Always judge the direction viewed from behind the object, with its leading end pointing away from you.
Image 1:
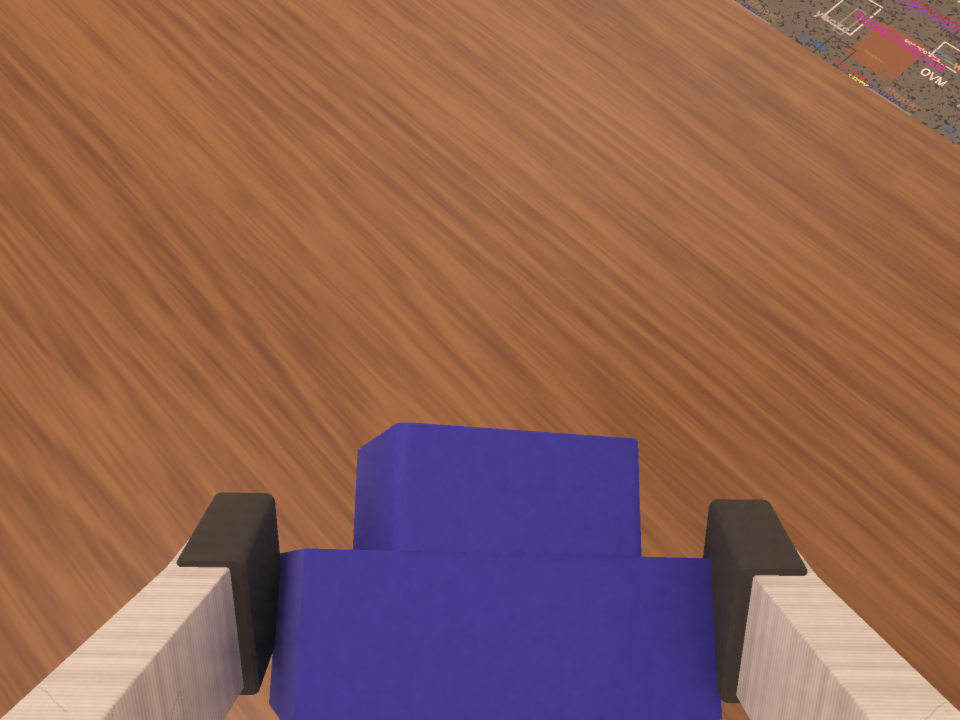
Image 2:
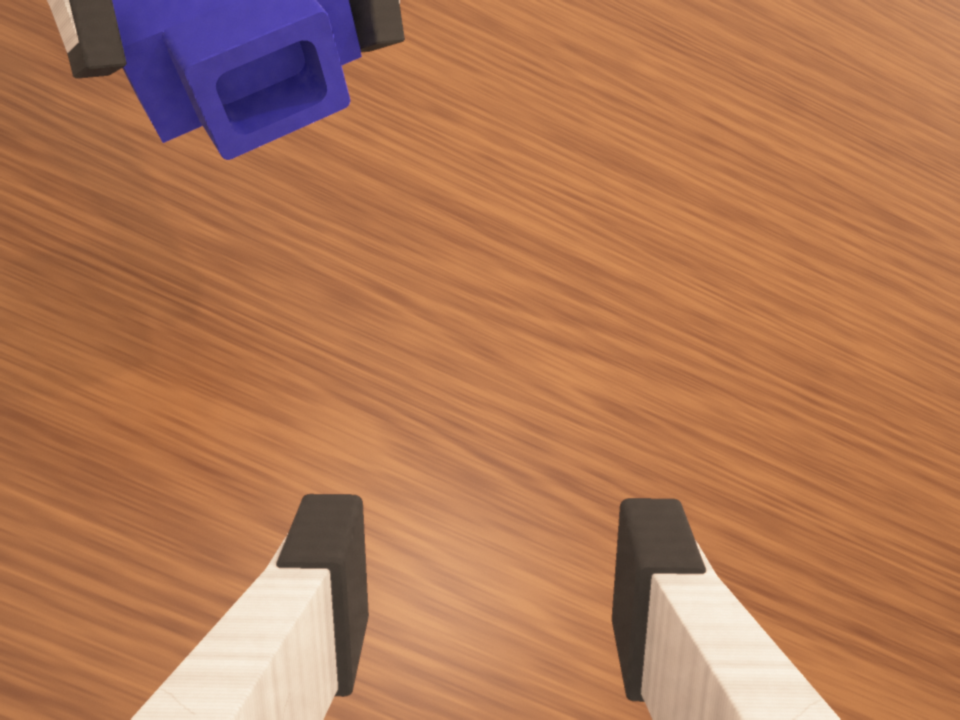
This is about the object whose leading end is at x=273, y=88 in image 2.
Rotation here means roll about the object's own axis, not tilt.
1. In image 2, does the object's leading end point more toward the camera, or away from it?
toward
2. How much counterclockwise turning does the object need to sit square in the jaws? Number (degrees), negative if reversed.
19
